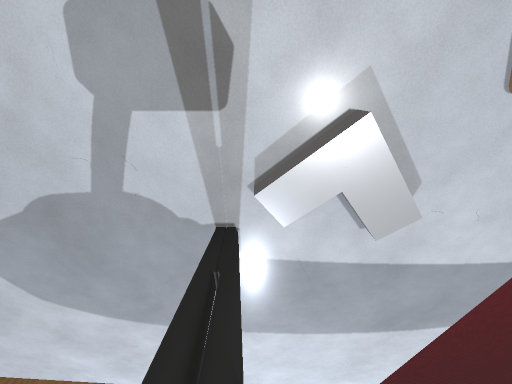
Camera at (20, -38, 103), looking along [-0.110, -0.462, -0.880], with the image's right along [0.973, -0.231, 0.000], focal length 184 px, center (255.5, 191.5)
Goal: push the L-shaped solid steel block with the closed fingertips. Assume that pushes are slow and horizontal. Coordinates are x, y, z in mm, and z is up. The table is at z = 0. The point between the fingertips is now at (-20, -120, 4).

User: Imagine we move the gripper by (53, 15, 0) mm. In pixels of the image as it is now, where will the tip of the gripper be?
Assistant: (300, 203)

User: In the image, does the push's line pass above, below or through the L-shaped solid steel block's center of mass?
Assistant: Through it

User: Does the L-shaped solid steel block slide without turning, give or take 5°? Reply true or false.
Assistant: true
